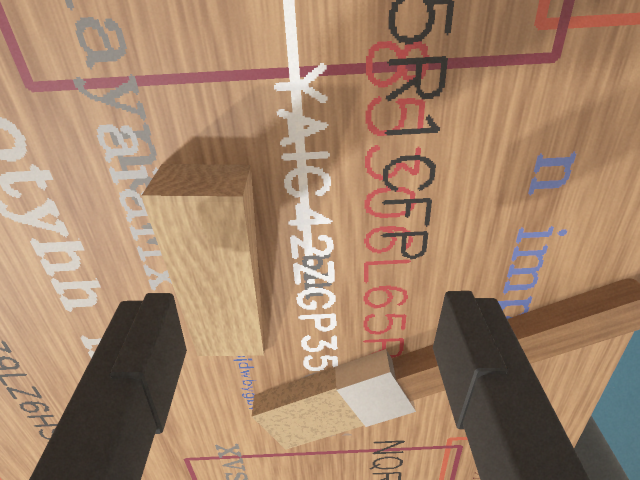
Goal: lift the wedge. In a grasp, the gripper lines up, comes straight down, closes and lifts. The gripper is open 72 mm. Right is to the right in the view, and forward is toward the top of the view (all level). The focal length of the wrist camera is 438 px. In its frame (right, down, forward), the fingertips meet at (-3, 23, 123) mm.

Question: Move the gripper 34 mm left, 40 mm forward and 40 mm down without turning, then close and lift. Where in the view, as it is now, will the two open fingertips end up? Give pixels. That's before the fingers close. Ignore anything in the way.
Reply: (74, 132) and (315, 132)

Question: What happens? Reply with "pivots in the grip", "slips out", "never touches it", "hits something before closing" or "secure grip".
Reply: never touches it
